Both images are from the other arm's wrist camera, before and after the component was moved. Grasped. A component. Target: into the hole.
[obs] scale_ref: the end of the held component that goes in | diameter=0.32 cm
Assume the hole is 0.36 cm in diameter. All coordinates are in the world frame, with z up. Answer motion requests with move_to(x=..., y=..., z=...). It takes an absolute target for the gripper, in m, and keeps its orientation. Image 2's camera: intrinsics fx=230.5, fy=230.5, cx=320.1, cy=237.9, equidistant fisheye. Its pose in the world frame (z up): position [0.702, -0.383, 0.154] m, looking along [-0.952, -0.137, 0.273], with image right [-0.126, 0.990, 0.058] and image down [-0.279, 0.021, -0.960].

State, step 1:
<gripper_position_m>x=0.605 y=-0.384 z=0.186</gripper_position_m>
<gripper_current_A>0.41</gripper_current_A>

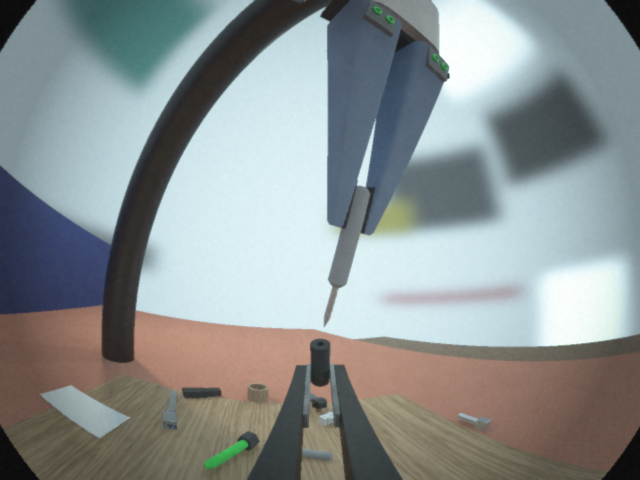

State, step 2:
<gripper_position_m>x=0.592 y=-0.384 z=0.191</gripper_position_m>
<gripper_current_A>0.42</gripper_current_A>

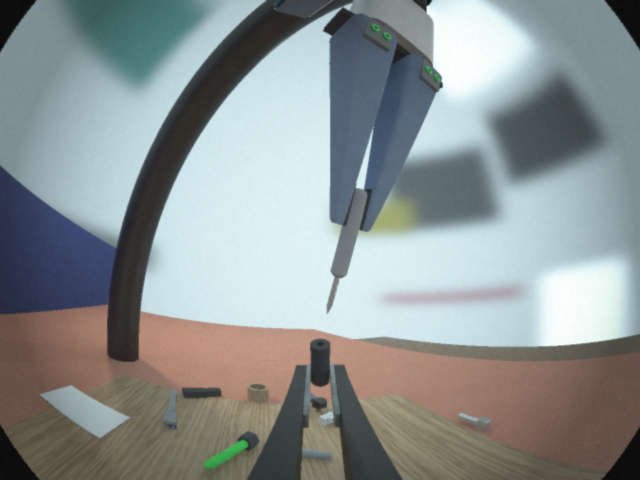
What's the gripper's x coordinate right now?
0.592 m

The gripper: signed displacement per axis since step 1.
x=-0.013 y=0.000 z=0.005
